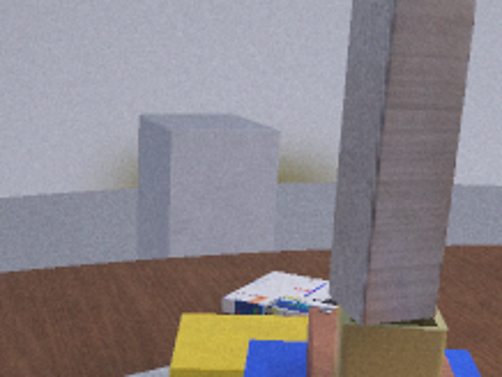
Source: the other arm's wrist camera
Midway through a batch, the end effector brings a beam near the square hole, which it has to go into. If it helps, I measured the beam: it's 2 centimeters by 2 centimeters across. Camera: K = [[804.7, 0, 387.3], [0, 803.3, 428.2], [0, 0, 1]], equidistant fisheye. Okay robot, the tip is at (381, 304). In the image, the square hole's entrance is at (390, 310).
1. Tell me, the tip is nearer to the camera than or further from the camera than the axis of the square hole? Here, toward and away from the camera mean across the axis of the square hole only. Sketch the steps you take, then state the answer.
Tip at (381, 304), square hole at (390, 310)
Gap along the axis ≈ 3.1 mm
Pushed straight in, it lands at (379, 316)
Its miss has a component of 7.2 px nearer to the camera
Scale that way ≈ 1.3 px/mm
Offset = 7.2 / 1.3 = 5.5 mm
Answer: nearer
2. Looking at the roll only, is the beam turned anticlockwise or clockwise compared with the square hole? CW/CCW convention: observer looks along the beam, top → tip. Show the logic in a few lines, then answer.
Across its tip, its midline runs from (342, 308) to (417, 300)
Matched to the square hole, that would run from (339, 302) to (422, 306)
So it's rolled about 21° anticlockwise
Answer: anticlockwise
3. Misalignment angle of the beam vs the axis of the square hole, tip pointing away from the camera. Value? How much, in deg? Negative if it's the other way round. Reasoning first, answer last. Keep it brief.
If it were straight, the beam would be seen about 72° from end-on
It's seen about 67° from end-on
Its top leans 72 - 67 = 5° nearer to the camera, so its tip points further from the camera
Answer: 5
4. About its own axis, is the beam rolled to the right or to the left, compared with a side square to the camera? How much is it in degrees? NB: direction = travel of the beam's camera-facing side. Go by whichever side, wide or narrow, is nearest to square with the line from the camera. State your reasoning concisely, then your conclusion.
Across its tip, its midline runs from (342, 308) to (417, 300)
Square to the camera, that would run from (339, 300) to (422, 308)
So it's rolled about 28° to the right
Answer: 28° right
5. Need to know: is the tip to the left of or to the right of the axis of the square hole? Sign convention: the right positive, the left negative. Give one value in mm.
-2.5
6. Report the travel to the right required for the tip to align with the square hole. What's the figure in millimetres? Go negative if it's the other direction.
2.5
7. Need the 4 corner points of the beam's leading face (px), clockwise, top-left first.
(326, 292), (399, 285), (437, 317), (360, 325)
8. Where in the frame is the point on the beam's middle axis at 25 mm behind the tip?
(391, 204)
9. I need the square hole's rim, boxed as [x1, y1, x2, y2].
[347, 295, 438, 327]
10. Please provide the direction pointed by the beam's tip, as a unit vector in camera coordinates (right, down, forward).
[-0.10, 0.85, 0.52]
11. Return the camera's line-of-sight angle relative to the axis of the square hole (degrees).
72
